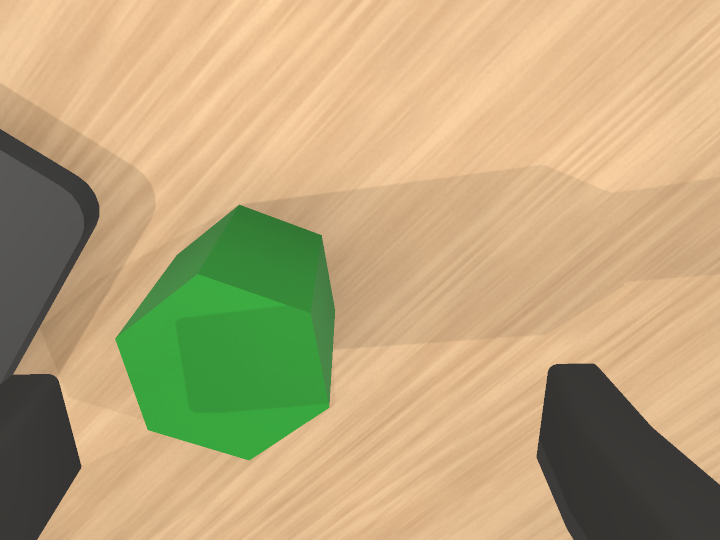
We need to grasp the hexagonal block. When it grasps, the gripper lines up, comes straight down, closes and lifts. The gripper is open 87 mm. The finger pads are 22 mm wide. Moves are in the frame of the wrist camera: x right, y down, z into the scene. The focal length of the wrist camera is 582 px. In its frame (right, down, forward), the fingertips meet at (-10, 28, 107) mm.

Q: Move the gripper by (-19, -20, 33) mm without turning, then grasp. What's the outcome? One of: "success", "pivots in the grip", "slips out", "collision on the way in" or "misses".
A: success
